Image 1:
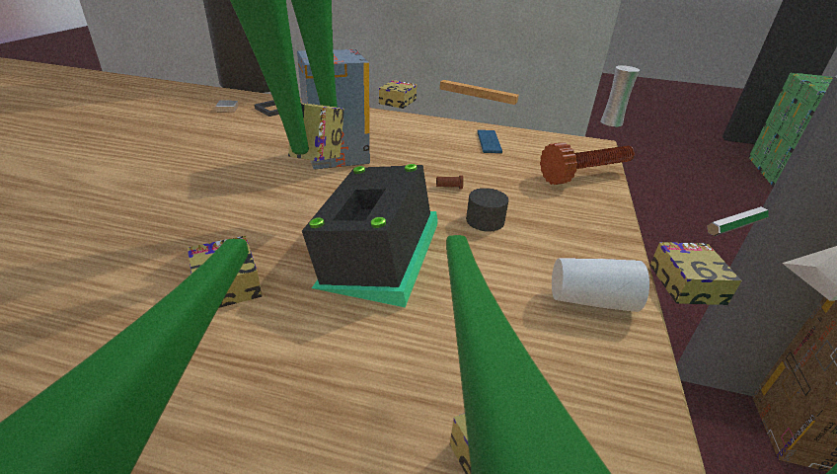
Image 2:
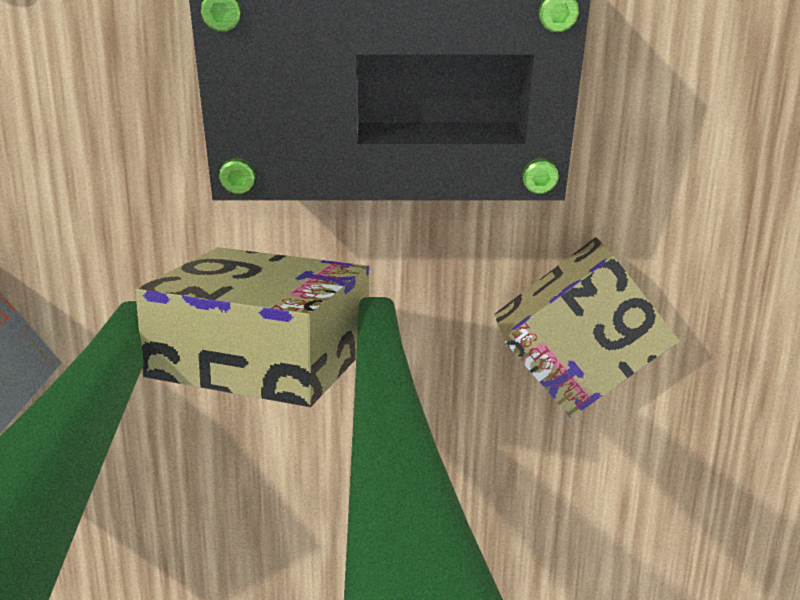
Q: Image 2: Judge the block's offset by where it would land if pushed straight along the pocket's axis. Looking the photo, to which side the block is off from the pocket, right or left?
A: Left

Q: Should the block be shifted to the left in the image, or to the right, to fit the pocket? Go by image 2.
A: It should be shifted to the right.

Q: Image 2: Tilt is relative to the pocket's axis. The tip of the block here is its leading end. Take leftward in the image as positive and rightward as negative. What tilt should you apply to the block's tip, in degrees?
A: 20°

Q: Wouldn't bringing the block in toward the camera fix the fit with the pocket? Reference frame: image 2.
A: Yes

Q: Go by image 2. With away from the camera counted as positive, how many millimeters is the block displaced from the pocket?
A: 34 mm

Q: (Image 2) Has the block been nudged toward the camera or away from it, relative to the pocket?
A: Away from it

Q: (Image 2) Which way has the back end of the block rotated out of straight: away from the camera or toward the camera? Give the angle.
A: Toward the camera, 12°

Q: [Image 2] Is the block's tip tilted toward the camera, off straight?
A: No.
